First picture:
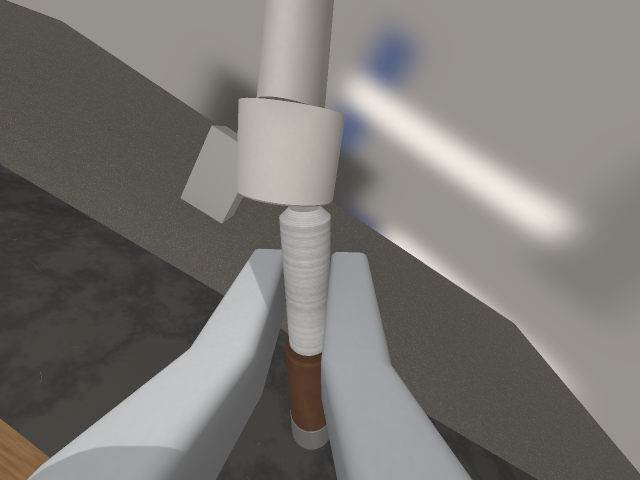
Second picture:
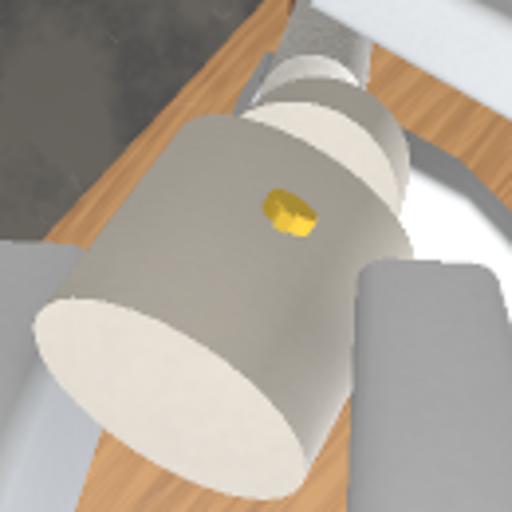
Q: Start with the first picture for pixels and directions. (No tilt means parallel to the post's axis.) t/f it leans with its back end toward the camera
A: false
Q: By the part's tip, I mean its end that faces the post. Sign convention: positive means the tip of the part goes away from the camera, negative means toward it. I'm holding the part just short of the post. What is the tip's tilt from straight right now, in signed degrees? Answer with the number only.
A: -7
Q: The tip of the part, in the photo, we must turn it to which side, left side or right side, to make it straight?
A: right
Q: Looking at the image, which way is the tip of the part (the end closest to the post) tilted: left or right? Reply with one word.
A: left
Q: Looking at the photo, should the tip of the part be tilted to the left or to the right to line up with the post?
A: To the right.
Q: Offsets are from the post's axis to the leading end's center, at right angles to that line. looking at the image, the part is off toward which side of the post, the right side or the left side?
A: the left side
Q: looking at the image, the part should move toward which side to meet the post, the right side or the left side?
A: the right side
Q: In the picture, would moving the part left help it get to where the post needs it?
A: No
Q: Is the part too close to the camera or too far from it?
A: Too close
